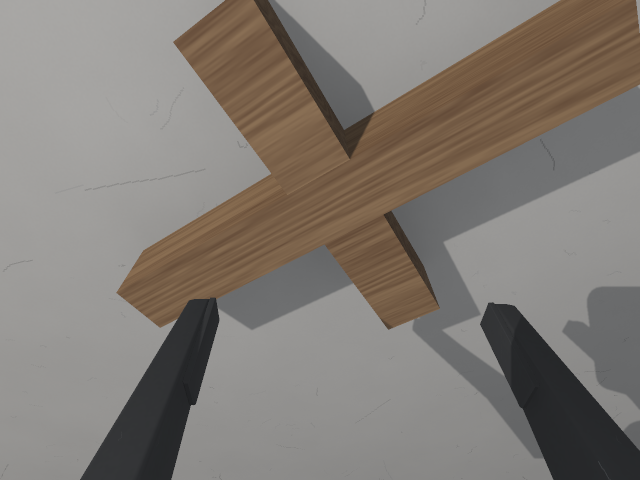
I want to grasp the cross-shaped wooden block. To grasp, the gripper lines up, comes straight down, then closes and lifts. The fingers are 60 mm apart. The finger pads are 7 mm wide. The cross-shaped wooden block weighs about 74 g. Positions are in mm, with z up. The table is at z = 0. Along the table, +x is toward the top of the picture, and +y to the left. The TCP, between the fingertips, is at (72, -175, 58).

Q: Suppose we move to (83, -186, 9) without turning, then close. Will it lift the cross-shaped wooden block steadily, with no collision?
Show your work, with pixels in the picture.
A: Open fingertips: (283, 172) and (470, 177)
Their height above the table: 9 mm
Way in: a finger hits the cross-shaped wooden block at (276, 204).
Answer: No

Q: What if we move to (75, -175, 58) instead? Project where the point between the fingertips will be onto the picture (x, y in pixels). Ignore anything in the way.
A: (352, 301)

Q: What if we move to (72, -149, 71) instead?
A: (225, 356)

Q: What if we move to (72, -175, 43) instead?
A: (347, 266)

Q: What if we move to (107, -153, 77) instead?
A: (215, 225)

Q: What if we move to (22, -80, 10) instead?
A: (101, 315)

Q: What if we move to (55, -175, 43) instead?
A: (344, 316)

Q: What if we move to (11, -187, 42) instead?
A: (374, 401)
